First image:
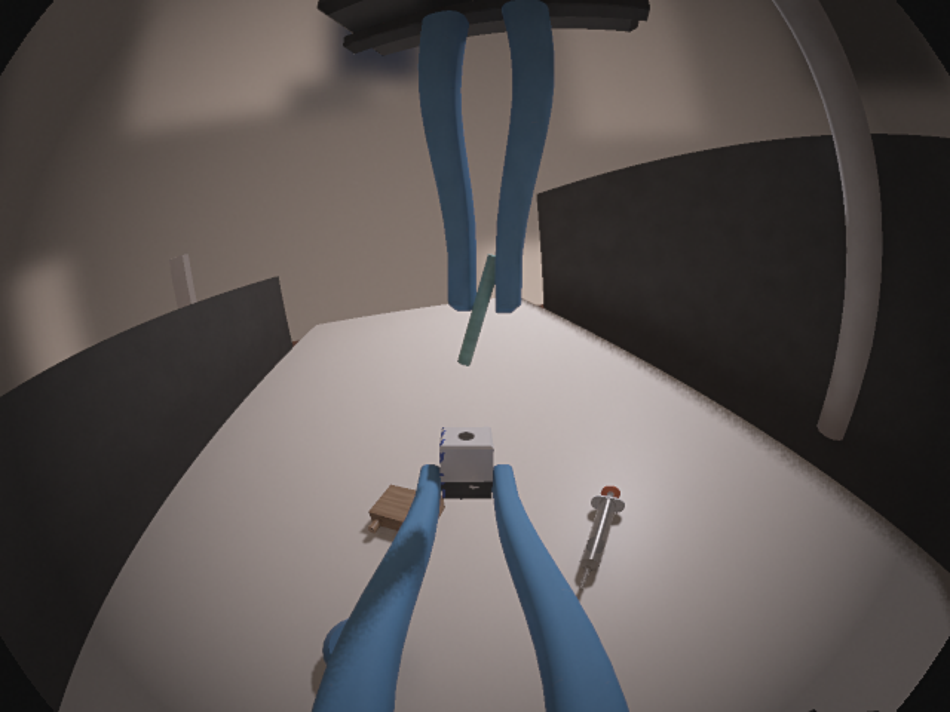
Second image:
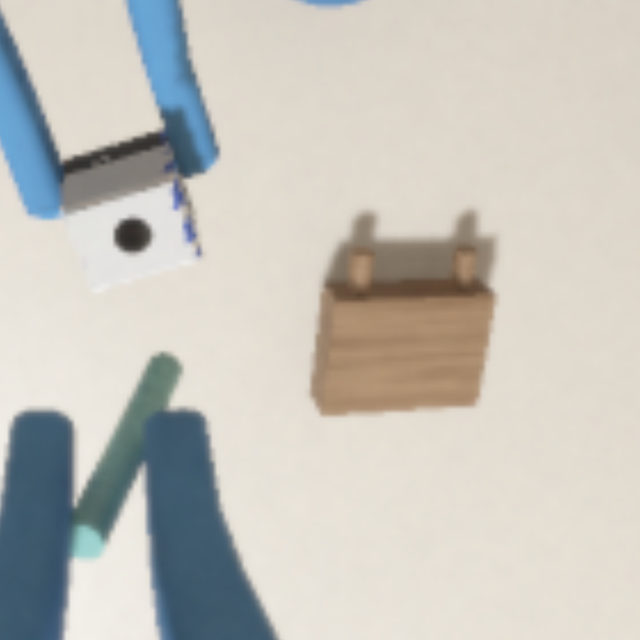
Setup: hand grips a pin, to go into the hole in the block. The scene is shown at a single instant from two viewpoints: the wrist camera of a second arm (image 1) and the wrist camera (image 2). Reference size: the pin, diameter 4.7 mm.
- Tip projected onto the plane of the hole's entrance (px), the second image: (156, 290)

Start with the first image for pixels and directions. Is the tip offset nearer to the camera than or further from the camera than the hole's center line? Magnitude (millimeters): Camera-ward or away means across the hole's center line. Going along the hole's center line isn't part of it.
9.7 mm further
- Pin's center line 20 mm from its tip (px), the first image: (480, 306)
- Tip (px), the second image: (165, 368)
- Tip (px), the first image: (464, 362)
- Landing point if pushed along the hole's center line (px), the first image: (464, 422)
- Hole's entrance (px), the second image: (133, 235)

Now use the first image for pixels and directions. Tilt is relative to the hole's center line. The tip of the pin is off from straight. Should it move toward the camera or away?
toward

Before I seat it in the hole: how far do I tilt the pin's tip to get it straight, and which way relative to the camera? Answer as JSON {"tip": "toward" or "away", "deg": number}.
{"tip": "toward", "deg": 6}
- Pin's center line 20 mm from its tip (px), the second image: (125, 453)
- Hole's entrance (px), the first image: (466, 436)
